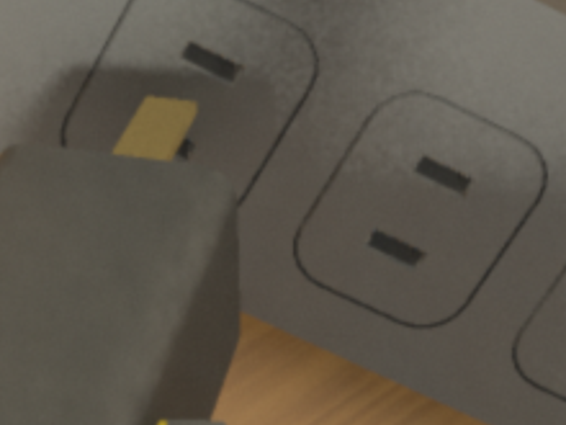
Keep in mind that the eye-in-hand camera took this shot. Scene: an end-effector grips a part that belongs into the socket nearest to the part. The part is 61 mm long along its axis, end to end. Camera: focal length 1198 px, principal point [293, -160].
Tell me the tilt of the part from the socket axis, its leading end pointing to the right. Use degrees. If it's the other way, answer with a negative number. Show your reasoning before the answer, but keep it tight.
Leading end at [174, 147]
30 mm back along its center line: [84, 314]
If it were straight, that would be at [146, 306]
The difference has a component of 59.5 px to the left
At about 9.97 px/mm, that's 59.5 / 9.97 = 6.0 mm
Its tail end leans asin(6.0 / 30) = 12° that way, so its leading end points to the right
So: 12
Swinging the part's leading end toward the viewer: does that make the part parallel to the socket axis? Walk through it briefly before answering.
Leading end at [174, 147]
30 mm back along its center line: [84, 314]
If it were straight, that would be at [146, 306]
The difference has a component of 22.4 px away from the viewer
At about 8.41 px/mm, that's 22.4 / 8.41 = 2.7 mm
Its tail end leans asin(2.7 / 30) = 5° that way, so its leading end points toward the viewer
So: No
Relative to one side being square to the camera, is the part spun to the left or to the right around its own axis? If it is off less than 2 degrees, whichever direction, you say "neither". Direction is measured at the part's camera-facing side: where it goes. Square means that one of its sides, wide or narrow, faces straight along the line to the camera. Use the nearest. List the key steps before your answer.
Across its leading end, its midline runs from [150, 144] to [198, 150]
Square to the camera, that would run from [152, 135] to [196, 159]
So it's rolled about 26° to the left
So: Left
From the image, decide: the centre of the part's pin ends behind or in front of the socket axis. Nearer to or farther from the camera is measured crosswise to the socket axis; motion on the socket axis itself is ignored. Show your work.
Leading end at [174, 147], socket at [188, 102]
Gap along the axis ≈ 6.3 mm
Pushed straight in, it lands at [179, 121]
Its miss has a component of 19.8 px away from the viewer
Scale that way ≈ 6.94 px/mm
Offset = 19.8 / 6.94 = 2.9 mm
So: Behind
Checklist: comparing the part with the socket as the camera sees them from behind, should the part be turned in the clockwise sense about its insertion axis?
Yes
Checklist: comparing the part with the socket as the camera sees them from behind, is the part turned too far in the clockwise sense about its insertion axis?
No
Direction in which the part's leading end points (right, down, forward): [0.21, -0.33, 0.92]
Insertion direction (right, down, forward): [0.00, -0.28, 0.96]
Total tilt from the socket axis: 13 degrees
